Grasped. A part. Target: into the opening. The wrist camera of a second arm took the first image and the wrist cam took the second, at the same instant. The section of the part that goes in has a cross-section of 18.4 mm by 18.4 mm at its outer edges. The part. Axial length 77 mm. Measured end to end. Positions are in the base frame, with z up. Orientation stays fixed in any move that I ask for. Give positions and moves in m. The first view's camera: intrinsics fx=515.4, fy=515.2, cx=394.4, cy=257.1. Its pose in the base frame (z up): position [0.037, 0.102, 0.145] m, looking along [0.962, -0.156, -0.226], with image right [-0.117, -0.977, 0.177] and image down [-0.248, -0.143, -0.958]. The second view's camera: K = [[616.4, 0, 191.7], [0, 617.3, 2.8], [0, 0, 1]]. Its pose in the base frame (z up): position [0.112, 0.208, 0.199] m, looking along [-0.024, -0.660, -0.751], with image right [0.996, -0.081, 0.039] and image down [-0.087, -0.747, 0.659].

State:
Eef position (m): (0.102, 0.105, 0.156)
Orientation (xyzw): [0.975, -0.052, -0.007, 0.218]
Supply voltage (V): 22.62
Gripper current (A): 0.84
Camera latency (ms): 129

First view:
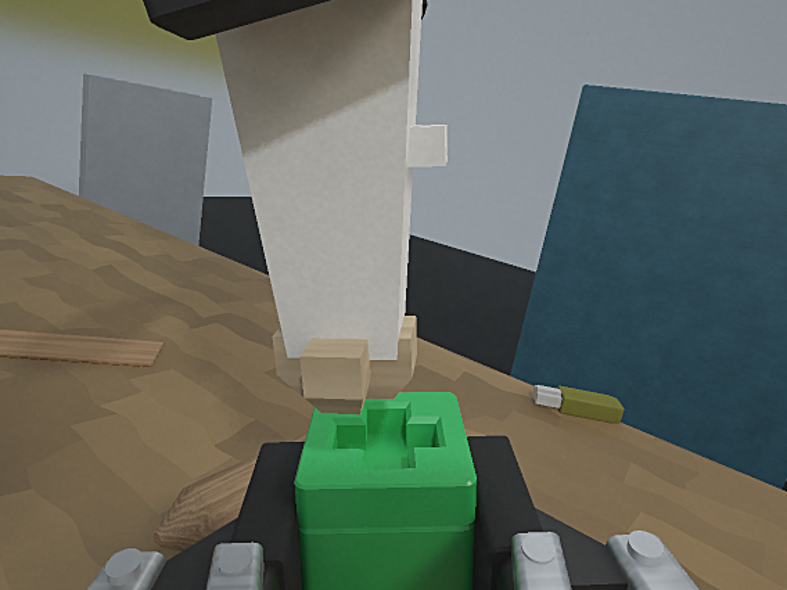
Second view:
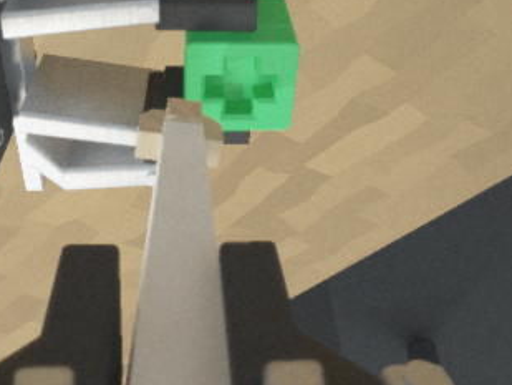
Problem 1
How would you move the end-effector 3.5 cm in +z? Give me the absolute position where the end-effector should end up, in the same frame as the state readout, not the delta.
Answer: (0.102, 0.105, 0.191)
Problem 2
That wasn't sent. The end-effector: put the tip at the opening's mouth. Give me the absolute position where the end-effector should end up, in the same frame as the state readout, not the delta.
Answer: (0.117, 0.096, 0.140)
